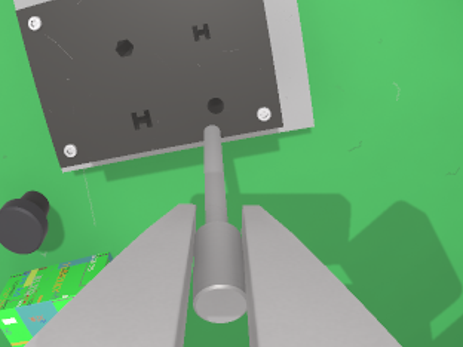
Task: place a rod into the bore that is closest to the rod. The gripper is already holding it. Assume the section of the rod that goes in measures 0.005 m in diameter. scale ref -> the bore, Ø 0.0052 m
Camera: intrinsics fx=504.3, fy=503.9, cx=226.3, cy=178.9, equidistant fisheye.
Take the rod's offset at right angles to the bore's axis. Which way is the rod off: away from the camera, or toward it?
away
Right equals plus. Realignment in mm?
1.2 mm
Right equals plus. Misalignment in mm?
-1.2 mm
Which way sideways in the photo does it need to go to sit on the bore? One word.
right
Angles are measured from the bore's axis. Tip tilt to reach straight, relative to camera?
7° away from the camera.
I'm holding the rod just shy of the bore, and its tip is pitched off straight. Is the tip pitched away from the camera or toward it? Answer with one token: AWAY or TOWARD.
TOWARD
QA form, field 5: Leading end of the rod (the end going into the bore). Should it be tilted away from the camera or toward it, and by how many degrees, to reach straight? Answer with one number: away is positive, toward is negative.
7°
